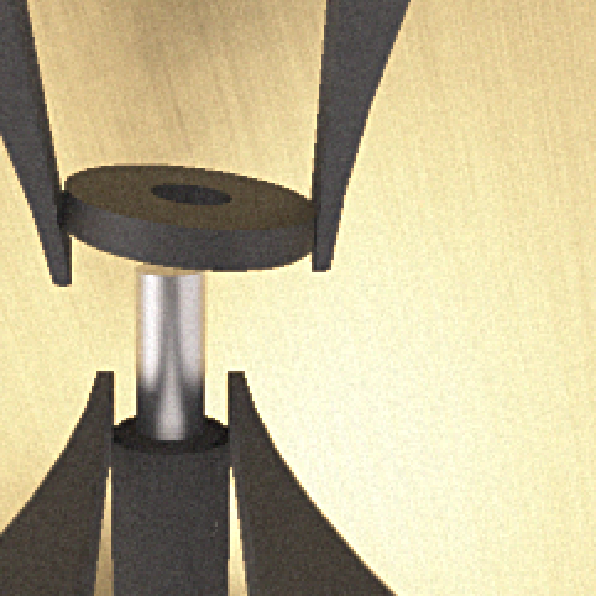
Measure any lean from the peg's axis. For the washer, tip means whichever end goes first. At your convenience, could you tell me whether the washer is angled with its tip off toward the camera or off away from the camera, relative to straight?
Away

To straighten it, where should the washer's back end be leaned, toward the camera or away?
It should be leaned away from the camera.

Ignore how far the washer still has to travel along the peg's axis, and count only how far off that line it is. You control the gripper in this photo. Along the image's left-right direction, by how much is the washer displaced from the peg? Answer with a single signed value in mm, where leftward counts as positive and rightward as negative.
-1.8 mm

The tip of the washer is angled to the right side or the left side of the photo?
It is angled to the left side.

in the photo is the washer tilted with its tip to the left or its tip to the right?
left
